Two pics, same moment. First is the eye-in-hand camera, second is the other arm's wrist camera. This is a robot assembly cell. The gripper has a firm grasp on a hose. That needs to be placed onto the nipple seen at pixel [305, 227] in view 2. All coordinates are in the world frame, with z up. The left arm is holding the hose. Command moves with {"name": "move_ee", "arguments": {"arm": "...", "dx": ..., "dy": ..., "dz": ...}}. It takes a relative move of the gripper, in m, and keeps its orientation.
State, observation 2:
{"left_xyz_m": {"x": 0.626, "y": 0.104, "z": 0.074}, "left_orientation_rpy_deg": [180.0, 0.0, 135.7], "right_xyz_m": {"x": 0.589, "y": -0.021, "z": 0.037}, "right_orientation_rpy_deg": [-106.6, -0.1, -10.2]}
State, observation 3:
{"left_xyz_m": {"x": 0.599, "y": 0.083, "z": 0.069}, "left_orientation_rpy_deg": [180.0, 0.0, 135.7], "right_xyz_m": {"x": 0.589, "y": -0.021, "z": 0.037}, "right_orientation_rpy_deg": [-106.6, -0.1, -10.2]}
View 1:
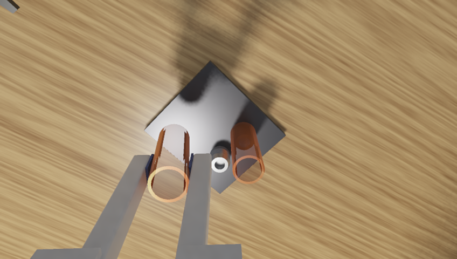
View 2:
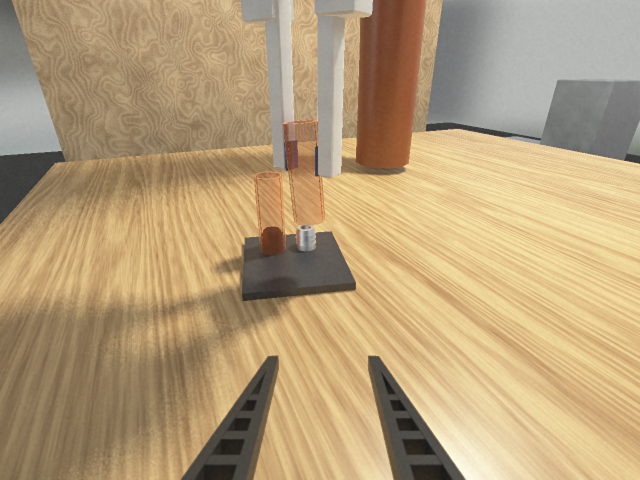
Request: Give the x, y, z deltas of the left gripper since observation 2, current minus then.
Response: {"x": -0.027, "y": -0.021, "z": -0.005}

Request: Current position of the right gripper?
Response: {"x": 0.589, "y": -0.021, "z": 0.037}

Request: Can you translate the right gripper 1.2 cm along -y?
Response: {"name": "move_ee", "arguments": {"arm": "right", "dx": 0.000, "dy": -0.012, "dz": 0.000}}
